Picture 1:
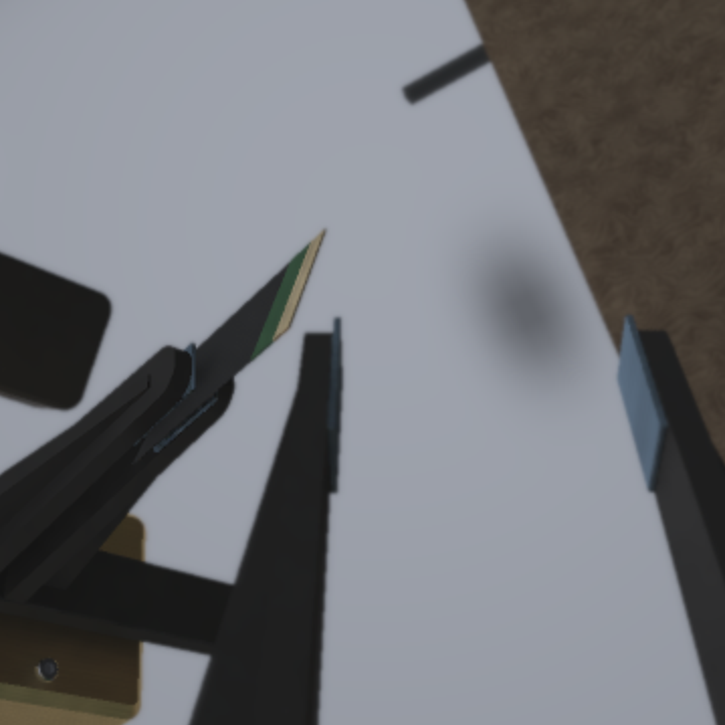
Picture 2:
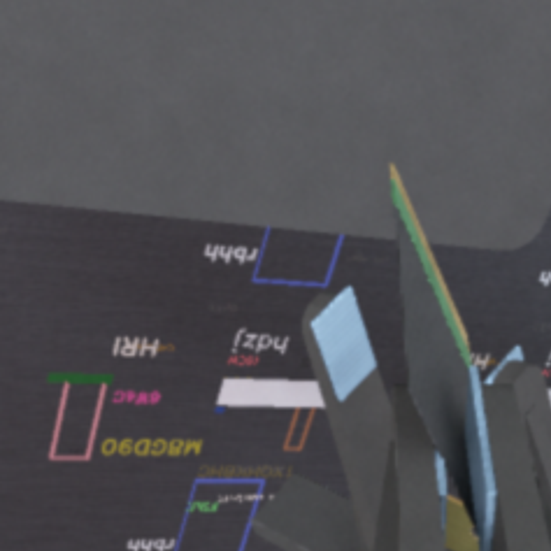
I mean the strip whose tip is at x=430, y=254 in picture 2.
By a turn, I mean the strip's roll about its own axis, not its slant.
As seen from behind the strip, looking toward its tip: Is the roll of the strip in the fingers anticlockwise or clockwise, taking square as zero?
Anticlockwise
